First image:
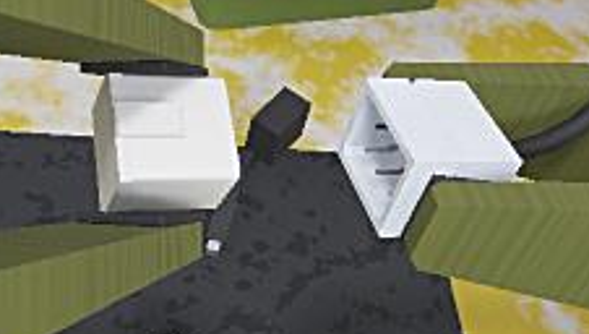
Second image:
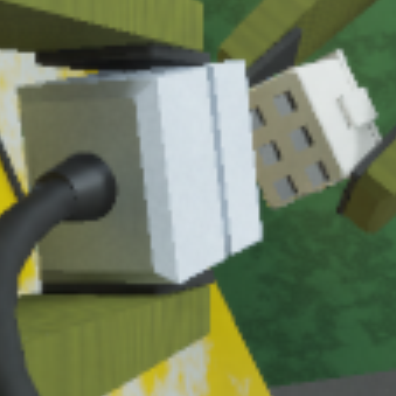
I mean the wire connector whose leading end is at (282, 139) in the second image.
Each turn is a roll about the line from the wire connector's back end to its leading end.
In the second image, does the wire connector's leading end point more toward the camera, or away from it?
toward
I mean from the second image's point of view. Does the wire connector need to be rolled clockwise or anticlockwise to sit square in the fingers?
anticlockwise
